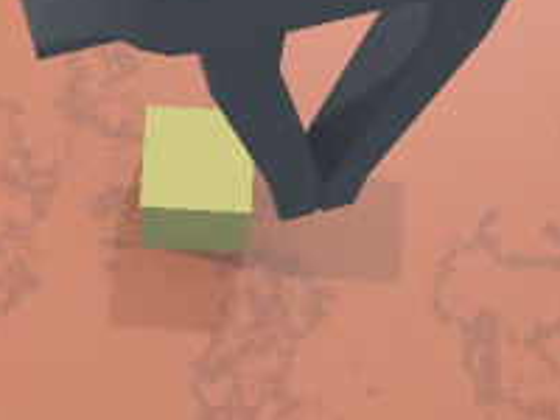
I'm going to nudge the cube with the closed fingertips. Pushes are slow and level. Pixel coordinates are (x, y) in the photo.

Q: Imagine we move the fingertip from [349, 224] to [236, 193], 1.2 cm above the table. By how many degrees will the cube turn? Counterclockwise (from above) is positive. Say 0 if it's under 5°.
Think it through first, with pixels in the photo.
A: In the photo, it goes mostly left.
The center of mass is at [196, 180].
The push's line passes through the center of mass.
Pushing left, through the center of mass, slides it with almost no turn.
Answer: 0
